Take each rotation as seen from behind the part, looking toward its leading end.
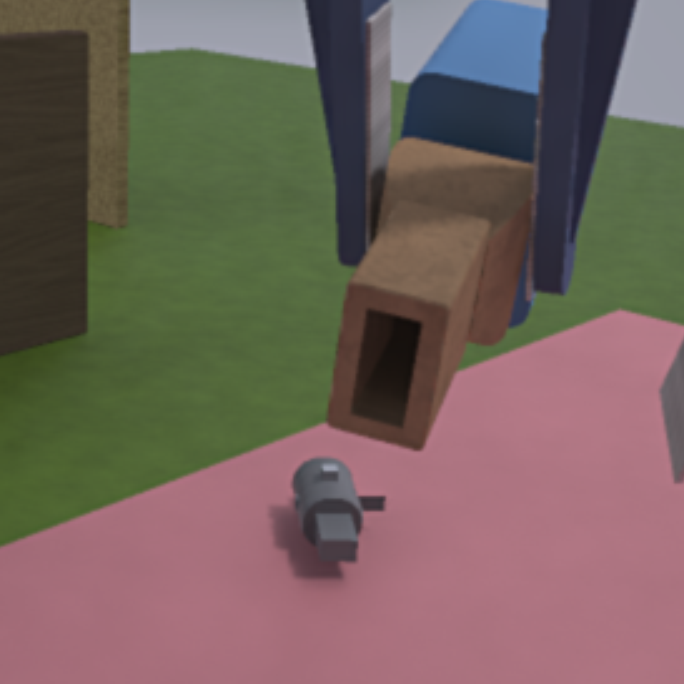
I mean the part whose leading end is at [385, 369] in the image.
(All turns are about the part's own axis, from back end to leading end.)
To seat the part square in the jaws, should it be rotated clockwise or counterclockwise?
clockwise
